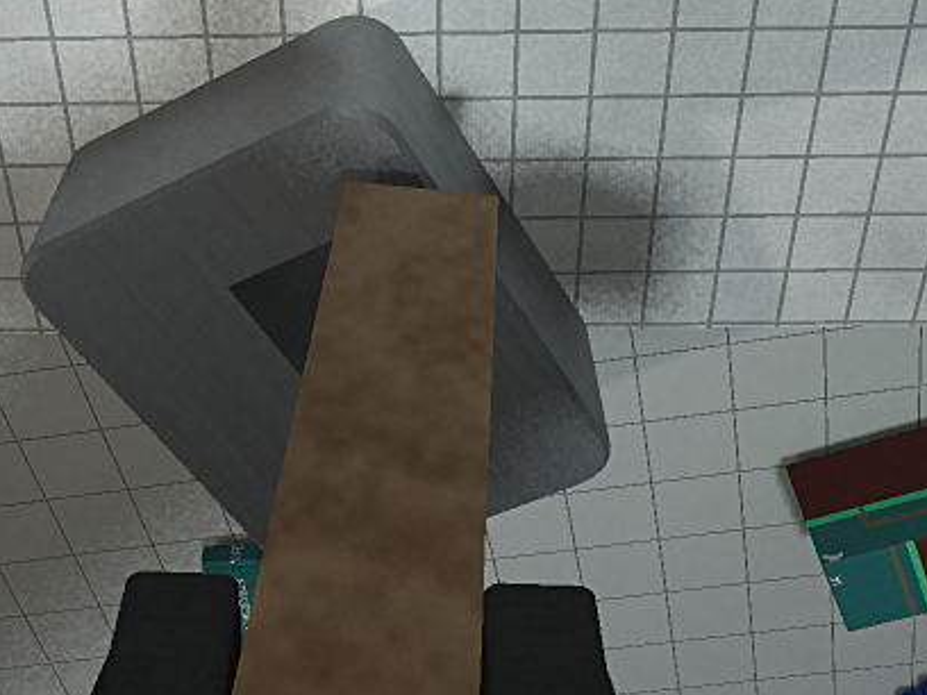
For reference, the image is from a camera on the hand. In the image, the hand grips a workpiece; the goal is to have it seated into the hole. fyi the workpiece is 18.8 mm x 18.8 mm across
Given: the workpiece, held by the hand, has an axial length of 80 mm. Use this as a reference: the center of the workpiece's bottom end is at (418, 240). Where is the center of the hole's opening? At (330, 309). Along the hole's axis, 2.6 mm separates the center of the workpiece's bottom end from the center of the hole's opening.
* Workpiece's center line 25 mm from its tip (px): (398, 400)
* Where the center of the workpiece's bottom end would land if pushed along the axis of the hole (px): (418, 227)
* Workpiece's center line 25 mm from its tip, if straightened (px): (421, 392)

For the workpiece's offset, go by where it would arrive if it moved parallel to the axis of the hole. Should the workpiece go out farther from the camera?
Yes

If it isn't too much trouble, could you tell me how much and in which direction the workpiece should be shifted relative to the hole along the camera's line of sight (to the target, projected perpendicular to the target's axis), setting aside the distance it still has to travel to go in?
14.5 mm away from the camera

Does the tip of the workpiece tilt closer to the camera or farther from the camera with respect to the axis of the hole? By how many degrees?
3° closer

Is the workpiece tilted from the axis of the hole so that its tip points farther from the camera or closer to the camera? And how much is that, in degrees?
3° closer

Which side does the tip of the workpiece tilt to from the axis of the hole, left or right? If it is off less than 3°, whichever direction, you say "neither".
Right

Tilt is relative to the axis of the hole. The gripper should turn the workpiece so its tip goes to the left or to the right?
So the tip goes to the left.

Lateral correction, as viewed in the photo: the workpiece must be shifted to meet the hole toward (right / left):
Left

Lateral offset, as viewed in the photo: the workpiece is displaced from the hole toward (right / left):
Right

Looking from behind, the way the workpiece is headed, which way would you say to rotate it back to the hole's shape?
Counterclockwise.

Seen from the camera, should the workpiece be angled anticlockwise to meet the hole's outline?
Yes
